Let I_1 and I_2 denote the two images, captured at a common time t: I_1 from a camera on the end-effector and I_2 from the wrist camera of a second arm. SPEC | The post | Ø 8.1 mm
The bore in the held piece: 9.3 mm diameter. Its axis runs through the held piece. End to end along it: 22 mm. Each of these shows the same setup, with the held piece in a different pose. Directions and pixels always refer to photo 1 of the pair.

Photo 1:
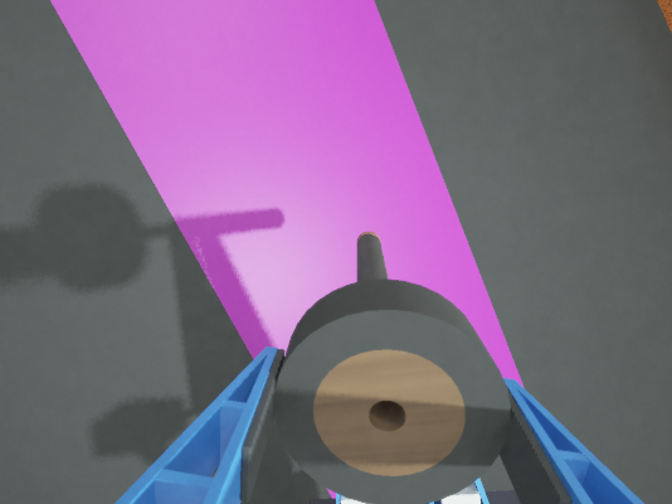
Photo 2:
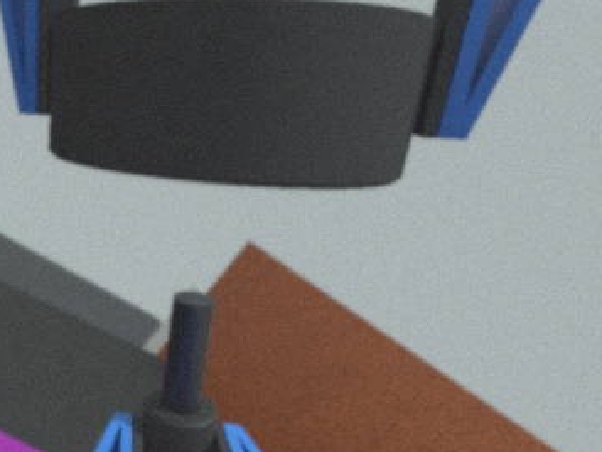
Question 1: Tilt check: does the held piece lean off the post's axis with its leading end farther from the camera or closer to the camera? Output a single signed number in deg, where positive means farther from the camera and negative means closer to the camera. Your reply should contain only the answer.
0
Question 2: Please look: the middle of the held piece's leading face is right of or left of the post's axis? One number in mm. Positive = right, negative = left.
0.1
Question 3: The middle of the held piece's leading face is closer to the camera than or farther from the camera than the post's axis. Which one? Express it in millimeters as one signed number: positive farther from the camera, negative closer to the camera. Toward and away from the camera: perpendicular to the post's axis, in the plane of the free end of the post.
-0.2

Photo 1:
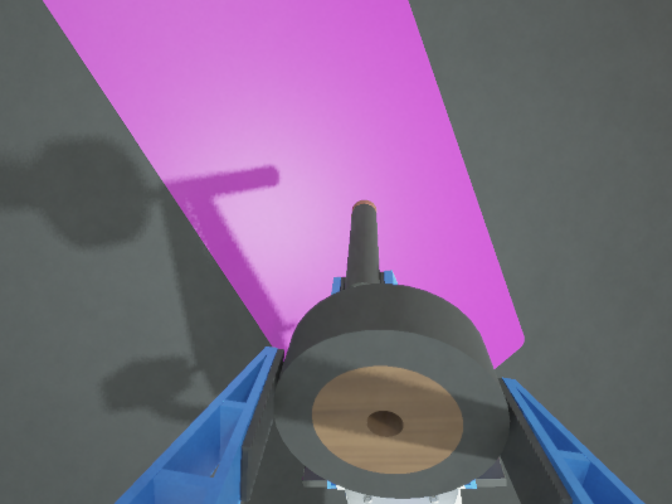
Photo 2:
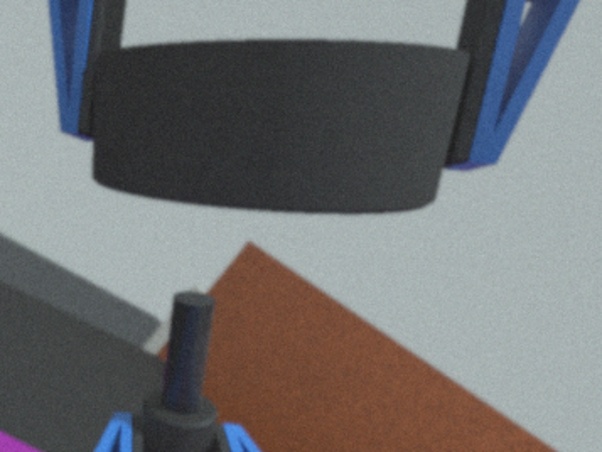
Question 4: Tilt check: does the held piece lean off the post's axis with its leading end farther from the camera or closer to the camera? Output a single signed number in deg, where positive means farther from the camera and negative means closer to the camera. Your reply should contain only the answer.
1
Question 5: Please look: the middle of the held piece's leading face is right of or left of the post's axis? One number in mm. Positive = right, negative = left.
7.1
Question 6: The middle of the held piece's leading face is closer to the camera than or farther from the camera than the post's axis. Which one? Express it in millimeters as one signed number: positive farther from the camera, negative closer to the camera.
-5.4

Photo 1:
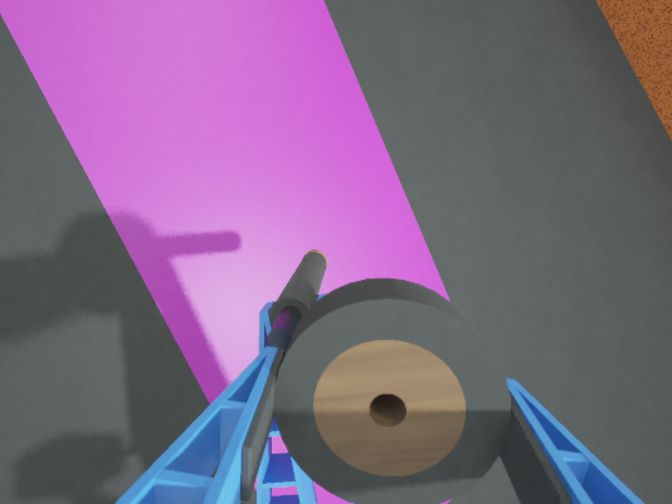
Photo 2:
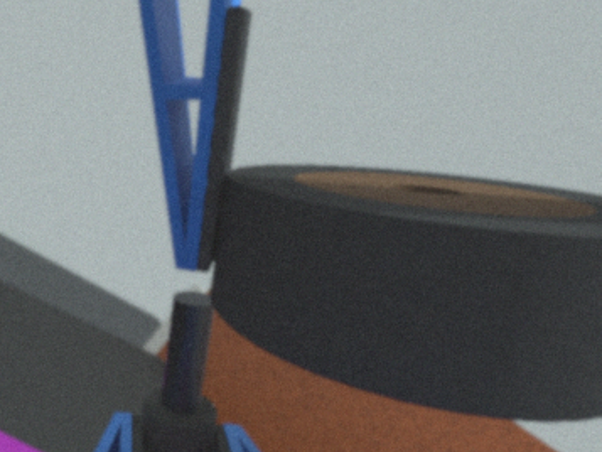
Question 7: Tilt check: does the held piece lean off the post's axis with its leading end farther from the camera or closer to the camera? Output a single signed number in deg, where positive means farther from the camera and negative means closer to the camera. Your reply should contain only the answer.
0
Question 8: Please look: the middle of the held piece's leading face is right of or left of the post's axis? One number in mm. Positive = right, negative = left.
32.9
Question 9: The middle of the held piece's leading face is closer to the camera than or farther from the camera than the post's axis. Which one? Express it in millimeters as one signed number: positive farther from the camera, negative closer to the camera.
3.1
